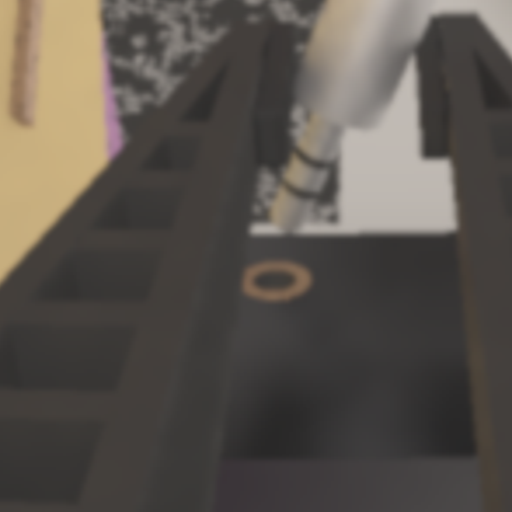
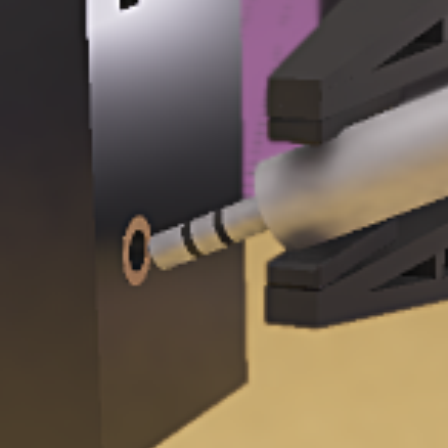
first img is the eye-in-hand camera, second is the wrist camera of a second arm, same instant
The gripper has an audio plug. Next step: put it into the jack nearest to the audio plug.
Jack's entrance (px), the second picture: [137, 250]
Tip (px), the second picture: [154, 254]
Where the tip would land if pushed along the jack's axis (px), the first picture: [286, 259]
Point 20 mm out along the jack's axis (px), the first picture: [264, 88]
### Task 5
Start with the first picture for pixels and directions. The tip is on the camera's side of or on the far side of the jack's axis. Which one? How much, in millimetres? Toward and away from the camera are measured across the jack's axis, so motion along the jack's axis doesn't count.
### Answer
4.1 mm to the far side
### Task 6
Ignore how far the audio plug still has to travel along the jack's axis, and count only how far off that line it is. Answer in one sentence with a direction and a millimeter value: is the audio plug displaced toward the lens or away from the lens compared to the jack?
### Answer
It is displaced 4.1 mm away from the lens.
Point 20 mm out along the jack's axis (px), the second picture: [330, 263]
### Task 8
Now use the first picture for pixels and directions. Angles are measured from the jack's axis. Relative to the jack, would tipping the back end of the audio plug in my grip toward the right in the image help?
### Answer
No
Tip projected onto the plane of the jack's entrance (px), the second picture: [119, 251]
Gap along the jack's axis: 3.8 mm
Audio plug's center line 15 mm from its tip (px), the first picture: [341, 94]
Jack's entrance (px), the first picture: [274, 280]
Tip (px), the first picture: [284, 225]
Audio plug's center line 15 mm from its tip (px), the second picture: [289, 202]
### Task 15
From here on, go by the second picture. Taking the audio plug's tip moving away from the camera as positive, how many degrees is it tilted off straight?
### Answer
6°
